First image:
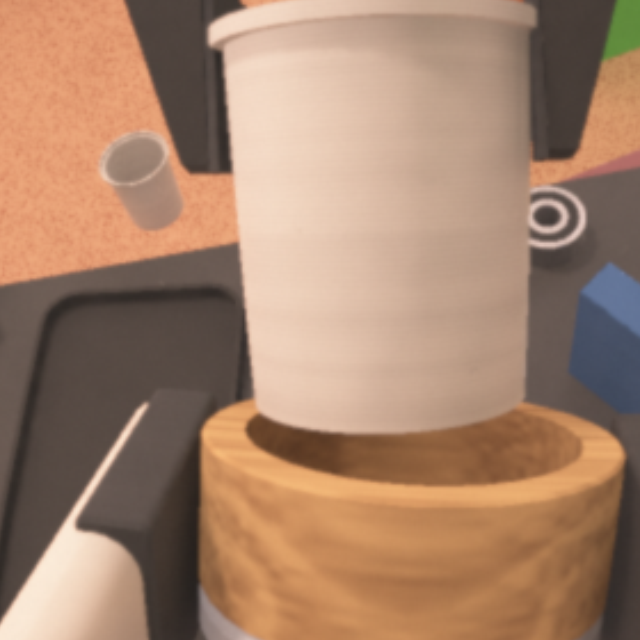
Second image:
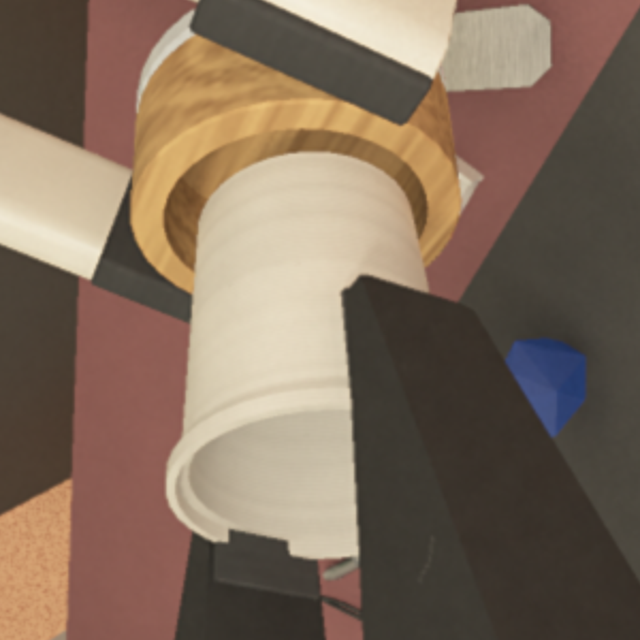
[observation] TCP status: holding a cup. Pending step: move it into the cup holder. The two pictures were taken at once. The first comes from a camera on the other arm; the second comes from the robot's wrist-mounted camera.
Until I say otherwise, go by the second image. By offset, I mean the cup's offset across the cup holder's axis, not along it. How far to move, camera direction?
3 mm away from the camera.

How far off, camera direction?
3 mm too close to the camera.

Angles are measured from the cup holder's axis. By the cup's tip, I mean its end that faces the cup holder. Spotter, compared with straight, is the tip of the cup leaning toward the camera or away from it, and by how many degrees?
Away from the camera, 5.0°

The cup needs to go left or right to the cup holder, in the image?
Left
